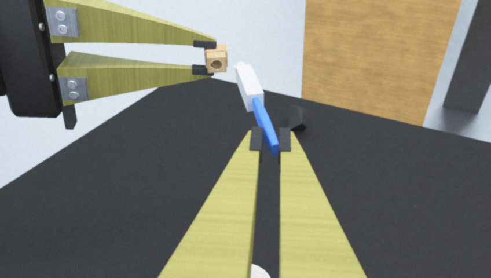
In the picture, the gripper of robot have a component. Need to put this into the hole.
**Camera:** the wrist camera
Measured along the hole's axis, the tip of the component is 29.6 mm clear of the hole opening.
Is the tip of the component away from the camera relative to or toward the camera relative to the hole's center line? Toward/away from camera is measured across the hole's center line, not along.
toward
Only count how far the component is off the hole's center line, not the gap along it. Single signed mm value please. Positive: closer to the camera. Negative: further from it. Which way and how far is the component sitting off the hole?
9.3
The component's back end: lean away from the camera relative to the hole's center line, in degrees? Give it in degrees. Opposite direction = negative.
+4
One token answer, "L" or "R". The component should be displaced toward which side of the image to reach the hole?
L
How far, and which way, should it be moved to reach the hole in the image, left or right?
15.2 mm left
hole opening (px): (216, 65)
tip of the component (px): (240, 65)
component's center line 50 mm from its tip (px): (258, 109)
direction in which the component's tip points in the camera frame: [-0.19, -0.61, 0.77]
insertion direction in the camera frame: [-0.11, -0.57, 0.82]
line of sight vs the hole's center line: 22°
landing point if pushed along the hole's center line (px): (236, 49)
